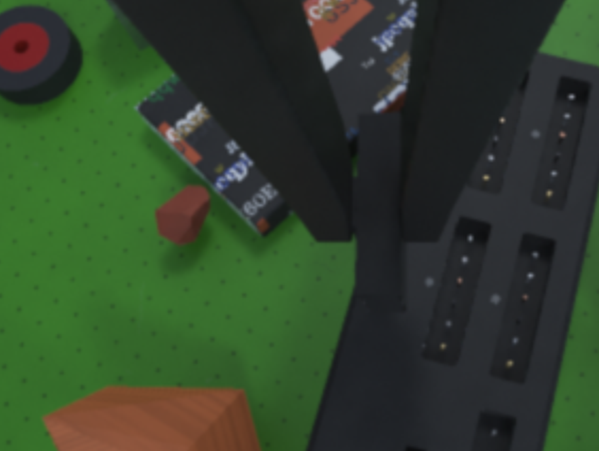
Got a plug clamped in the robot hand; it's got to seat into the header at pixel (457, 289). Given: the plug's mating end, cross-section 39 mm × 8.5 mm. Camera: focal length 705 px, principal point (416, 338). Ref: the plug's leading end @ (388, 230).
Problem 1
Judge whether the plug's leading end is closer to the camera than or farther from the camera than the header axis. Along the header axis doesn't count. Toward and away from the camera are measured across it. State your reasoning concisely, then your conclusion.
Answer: Leading end at (388, 230), header at (457, 289)
Gap along the axis ≈ 24.5 mm
Pushed straight in, it lands at (389, 266)
Its miss has a component of 15.3 px farther from the camera
Scale that way ≈ 3.71 px/mm
Offset = 15.3 / 3.71 = 4.1 mm
Answer: Farther
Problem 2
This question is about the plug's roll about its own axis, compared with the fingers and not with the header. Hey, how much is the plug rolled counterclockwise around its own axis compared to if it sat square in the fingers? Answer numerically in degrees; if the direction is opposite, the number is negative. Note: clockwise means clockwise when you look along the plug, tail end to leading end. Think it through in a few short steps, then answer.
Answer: Across its leading end, its midline runs from (369, 231) to (406, 229)
Square in the fingers, that would run from (369, 231) to (406, 229)
So it's rolled about 0°
Answer: 0
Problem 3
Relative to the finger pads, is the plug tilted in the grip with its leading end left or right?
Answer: Right
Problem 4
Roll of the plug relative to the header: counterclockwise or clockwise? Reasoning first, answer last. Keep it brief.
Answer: Across its leading end, its midline runs from (369, 231) to (406, 229)
Matched to the header, that would run from (370, 226) to (406, 234)
So it's rolled about 15° counterclockwise
Answer: Counterclockwise
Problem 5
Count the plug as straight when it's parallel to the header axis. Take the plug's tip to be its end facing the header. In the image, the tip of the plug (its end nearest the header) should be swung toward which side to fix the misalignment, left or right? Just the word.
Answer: left
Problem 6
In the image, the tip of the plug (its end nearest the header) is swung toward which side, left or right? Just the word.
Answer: right
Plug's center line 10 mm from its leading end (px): (381, 210)
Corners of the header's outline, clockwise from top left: (458, 215), (492, 223), (456, 367), (420, 358)
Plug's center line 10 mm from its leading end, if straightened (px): (387, 212)
